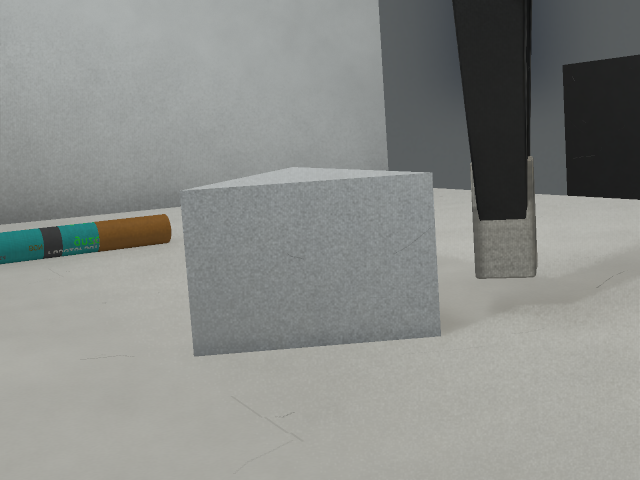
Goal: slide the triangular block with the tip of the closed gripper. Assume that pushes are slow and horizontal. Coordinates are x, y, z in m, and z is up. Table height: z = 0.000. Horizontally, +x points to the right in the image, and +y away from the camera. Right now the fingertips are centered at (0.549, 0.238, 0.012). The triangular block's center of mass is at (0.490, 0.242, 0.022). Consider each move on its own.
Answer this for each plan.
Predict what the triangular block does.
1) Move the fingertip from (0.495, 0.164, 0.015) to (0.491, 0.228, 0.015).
It slides along with almost no turn.
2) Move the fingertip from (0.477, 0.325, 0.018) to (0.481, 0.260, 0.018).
It slides, and turns clockwise by about 10° (seen from above).
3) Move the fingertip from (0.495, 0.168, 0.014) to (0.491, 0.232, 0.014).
It slides along with almost no turn.
